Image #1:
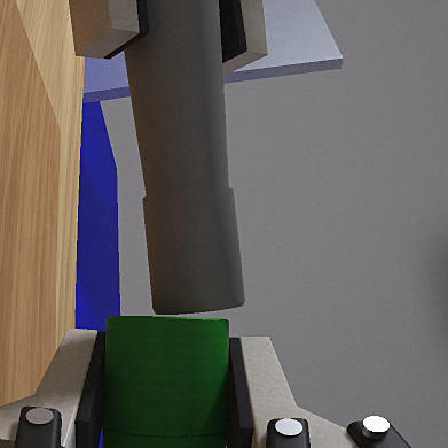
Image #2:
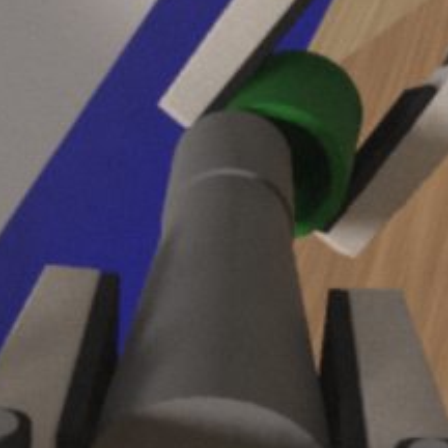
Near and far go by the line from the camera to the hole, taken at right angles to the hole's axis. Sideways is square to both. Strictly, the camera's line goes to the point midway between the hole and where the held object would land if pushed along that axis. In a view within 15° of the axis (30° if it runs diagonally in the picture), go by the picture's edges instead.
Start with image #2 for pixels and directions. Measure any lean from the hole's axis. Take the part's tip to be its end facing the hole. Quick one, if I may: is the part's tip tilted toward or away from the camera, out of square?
Away
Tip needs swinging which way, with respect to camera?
Toward the camera.
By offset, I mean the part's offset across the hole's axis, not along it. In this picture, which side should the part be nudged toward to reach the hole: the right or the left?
It should be nudged toward the right.
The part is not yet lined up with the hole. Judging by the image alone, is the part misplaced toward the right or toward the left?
Toward the left
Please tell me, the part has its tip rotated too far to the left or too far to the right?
Too far to the left.
